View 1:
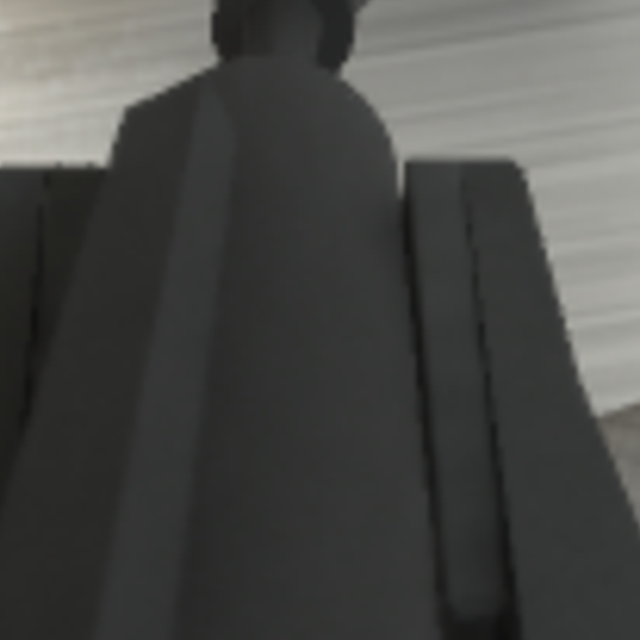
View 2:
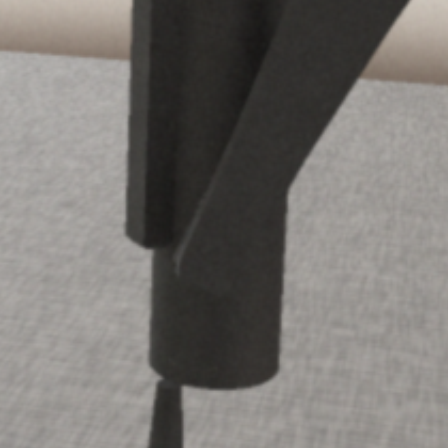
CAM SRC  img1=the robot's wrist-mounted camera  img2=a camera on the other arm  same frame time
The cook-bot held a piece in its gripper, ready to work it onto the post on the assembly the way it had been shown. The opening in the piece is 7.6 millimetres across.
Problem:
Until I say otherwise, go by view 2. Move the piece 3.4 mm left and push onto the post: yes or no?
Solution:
Yes. It's already straight, so go ahead.
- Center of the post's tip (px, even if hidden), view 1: (273,86)
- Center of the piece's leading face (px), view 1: (267,180)
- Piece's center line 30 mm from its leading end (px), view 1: (239,503)
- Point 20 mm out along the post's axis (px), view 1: (246,259)
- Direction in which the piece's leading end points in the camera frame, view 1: [0.01, -0.21, 0.98]
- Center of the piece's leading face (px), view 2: (213,368)
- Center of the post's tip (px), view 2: (169,383)
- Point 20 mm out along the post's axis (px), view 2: (182,139)
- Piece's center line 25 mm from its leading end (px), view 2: (226,55)
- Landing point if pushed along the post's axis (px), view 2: (212,386)
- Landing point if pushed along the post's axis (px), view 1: (268,167)
